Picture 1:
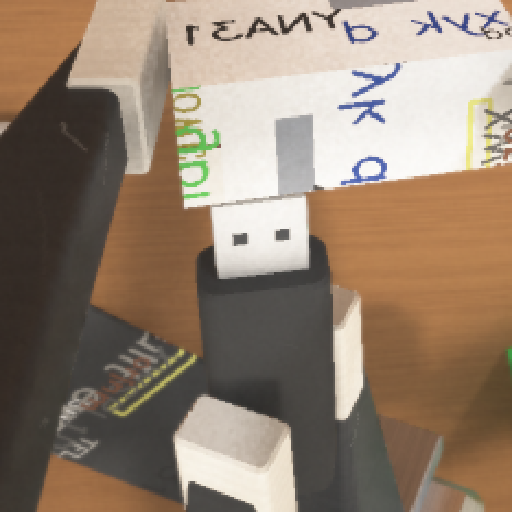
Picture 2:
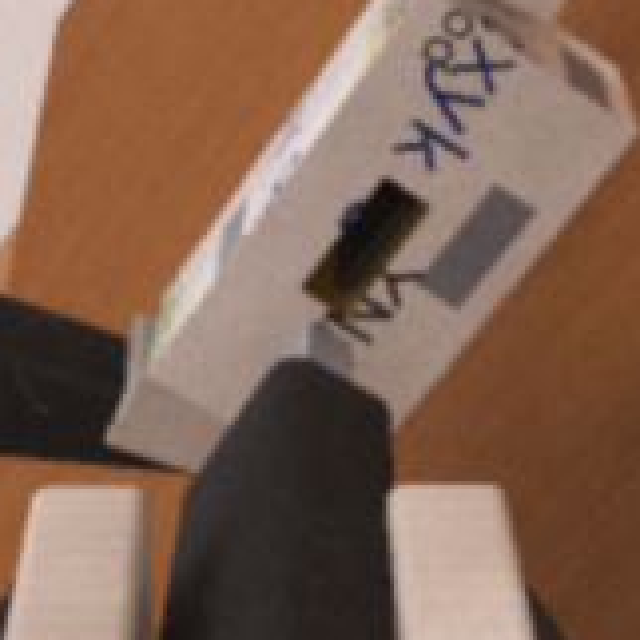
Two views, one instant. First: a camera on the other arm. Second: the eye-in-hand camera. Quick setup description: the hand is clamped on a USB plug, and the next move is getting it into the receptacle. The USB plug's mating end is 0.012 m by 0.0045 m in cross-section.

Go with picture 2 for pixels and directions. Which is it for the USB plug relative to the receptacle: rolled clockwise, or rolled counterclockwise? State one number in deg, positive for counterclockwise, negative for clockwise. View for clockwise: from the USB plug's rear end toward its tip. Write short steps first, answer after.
Across its tip, its midline runs from (268,371) to (315,397)
Matched to the receptacle, that would run from (268,371) to (314,398)
So it's rolled about 2° counterclockwise
So: 2

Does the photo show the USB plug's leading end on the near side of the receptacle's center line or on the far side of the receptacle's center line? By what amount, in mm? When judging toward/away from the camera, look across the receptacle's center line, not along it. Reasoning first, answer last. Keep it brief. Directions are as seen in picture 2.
Picture 2: tip at (291,384), receptacle at (365,248)
Picture 1: tip at (257,189), receptacle at (345,142)
Let g be the gap along the axis, d the offset away from picture 2's camera, and s the offset to the right in picture 2
s ≈ -5.5 mm
In picture 2 it looks 11.2 mm out along the axis: 0.41 g + 0.91 d + 0.04 s = 11.2
In picture 1 it looks 5.7 mm out along the axis: 0.82 g - 0.21 d - 0.54 s = 5.7
Solving: g = 5.9 mm, d = 9.9 mm
So: Far side, 9.9 mm

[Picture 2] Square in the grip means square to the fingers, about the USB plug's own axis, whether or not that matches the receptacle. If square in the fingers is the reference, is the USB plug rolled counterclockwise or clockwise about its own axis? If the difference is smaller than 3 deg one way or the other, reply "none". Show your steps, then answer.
Across its tip, its midline runs from (268,371) to (315,397)
Square in the fingers, that would run from (264,384) to (319,385)
So it's rolled about 32° clockwise
So: Clockwise

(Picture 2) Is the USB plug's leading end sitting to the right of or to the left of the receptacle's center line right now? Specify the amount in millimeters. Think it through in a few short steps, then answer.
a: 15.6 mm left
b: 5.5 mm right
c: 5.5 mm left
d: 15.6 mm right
Tip at (291,384), receptacle at (365,248)
Gap along the axis ≈ 5.9 mm
Pushed straight in, it lands at (294,352)
Its miss has a component of 65.4 px left
Scale that way ≈ 11.98 px/mm
Offset = 65.4 / 11.98 = 5.5 mm
So: c
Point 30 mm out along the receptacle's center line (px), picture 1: (349,323)
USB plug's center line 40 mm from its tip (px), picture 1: (273,416)
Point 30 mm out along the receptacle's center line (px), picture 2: (362,427)
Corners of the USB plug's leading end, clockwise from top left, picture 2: (306,316), (354,343), (277,450), (231,425)
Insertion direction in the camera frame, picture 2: [0.06, -0.48, 0.87]
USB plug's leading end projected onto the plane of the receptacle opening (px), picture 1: (254,151)

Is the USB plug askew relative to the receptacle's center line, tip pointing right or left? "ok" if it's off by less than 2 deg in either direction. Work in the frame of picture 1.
ok
